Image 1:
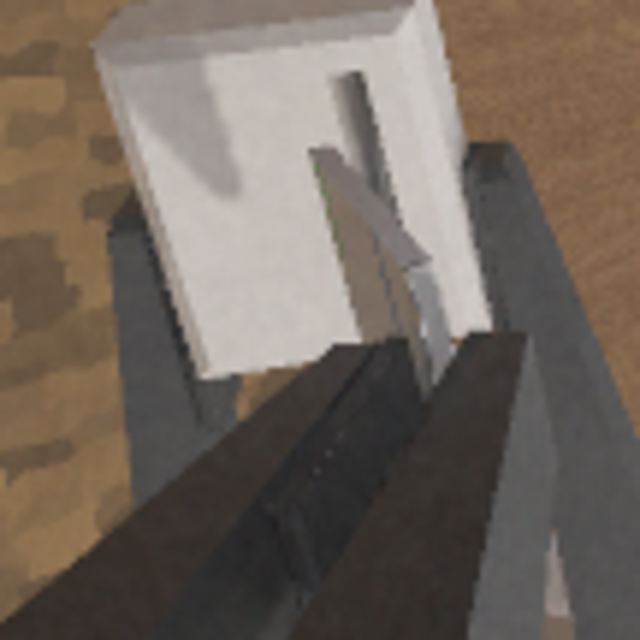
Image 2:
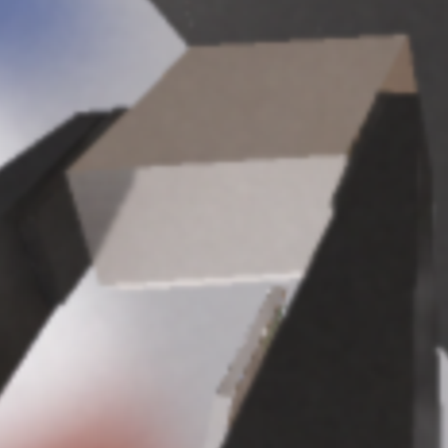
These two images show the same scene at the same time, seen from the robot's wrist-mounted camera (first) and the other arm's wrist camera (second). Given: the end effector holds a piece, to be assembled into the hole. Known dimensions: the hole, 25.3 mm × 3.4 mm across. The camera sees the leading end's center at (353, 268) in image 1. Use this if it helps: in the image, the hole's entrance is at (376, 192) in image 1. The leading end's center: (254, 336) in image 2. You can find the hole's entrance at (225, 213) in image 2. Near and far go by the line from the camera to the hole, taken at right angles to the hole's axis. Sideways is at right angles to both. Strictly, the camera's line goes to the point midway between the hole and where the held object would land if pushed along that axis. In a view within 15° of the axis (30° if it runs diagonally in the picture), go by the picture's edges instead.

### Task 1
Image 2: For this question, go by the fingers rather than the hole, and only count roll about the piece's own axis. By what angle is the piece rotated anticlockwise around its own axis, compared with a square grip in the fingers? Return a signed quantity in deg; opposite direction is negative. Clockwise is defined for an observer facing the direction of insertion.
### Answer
0
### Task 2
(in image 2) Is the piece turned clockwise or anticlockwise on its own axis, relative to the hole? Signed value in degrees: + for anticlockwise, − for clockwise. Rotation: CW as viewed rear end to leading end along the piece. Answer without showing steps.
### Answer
0
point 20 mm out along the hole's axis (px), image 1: (351, 275)
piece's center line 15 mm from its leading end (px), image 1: (396, 327)
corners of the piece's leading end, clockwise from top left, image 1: (306, 149), (331, 142), (395, 379), (372, 386)
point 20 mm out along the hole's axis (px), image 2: (255, 344)
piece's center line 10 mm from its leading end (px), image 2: (241, 395)
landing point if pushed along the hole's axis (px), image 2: (225, 213)
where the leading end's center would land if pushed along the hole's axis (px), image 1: (376, 191)
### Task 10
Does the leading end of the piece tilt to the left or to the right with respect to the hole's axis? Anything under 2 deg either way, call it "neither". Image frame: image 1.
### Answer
left
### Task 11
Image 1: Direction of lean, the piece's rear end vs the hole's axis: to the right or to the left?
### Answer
right
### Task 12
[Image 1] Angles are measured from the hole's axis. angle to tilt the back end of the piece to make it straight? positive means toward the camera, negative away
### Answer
-10°
